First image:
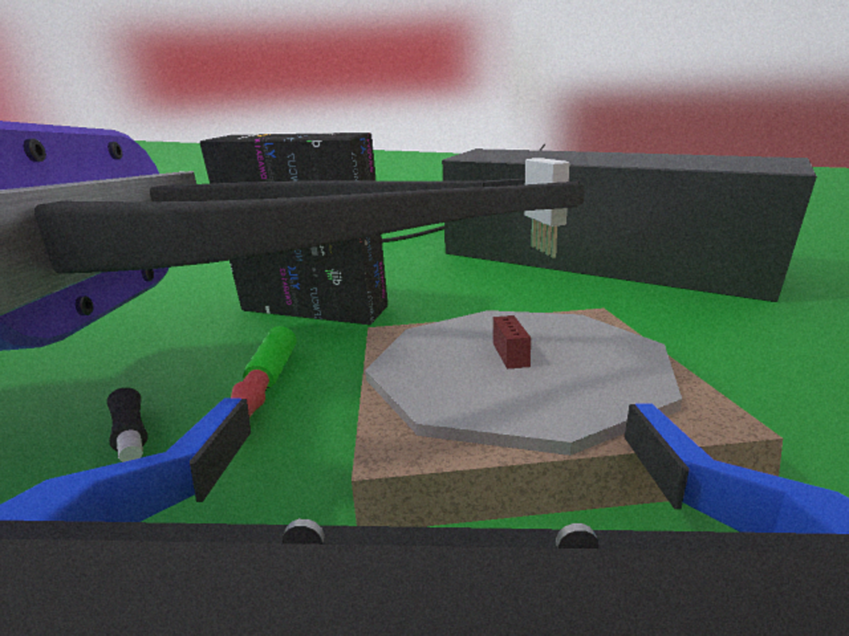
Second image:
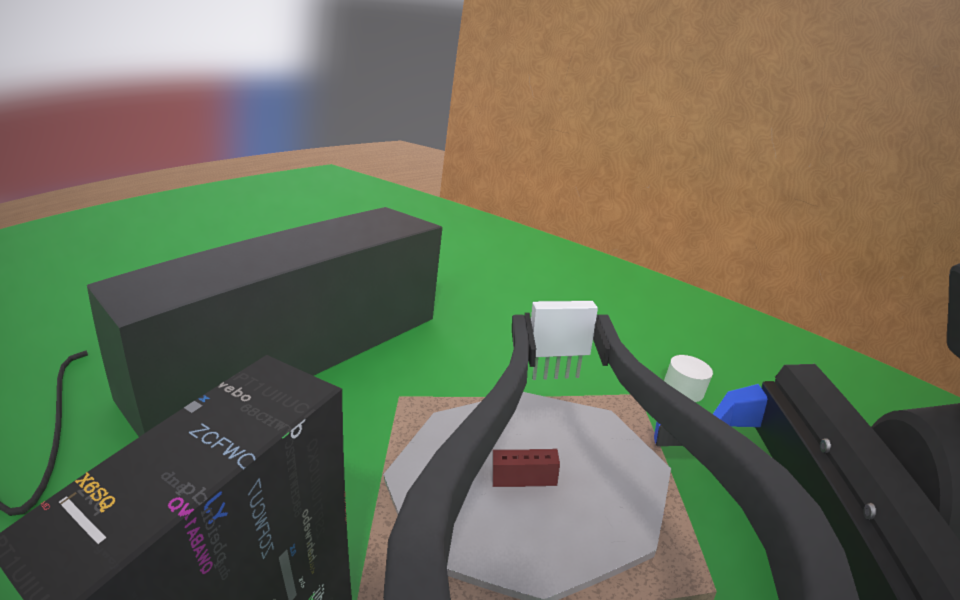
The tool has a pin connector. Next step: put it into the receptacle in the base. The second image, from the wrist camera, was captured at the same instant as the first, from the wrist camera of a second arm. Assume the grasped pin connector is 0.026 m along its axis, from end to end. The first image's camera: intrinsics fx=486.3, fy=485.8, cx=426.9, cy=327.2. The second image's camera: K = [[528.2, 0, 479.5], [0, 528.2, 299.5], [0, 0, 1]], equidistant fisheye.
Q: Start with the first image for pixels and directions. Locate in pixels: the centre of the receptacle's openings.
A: [510, 326]
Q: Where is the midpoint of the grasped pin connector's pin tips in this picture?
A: [542, 251]
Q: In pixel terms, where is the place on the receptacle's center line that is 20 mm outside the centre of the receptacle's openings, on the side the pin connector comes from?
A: [510, 266]
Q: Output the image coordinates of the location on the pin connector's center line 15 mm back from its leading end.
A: [544, 199]
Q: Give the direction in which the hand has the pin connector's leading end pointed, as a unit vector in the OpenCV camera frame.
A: [0.06, 0.92, 0.39]
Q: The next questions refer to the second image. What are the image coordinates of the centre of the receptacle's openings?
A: [526, 456]
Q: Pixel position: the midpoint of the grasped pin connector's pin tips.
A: [555, 378]
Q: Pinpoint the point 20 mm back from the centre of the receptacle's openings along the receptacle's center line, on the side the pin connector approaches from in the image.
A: [529, 408]
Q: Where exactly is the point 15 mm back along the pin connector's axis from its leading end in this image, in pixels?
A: [561, 336]
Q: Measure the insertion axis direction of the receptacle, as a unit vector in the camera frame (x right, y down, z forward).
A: [0.00, 0.90, 0.43]
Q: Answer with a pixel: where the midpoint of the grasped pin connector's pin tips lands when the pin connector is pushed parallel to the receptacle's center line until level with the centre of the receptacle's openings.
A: [549, 441]
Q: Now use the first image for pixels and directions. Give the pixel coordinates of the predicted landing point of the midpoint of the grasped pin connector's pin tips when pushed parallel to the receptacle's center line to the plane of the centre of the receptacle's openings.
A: [541, 333]
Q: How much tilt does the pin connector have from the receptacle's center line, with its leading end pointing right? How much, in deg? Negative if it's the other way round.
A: -1
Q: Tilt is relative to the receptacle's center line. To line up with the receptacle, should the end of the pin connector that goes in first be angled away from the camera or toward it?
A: toward
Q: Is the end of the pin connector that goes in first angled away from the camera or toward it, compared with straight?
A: away
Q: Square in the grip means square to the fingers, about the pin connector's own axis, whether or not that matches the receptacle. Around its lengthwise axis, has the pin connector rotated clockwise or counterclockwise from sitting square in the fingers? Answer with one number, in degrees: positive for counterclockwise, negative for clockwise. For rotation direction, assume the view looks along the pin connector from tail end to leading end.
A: 7
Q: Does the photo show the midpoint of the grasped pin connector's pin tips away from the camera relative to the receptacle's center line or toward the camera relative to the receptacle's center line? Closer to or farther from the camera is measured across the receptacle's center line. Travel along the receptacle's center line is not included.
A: Toward
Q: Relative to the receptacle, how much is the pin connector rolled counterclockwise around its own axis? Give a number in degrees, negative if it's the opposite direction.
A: 7
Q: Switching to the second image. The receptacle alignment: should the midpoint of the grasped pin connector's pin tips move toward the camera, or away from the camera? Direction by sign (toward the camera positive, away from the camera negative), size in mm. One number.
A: 9
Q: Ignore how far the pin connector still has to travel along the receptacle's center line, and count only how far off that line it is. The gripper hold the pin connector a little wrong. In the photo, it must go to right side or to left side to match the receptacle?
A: Left side
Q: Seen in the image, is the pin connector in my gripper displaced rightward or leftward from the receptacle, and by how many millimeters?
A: Rightward, 7 mm
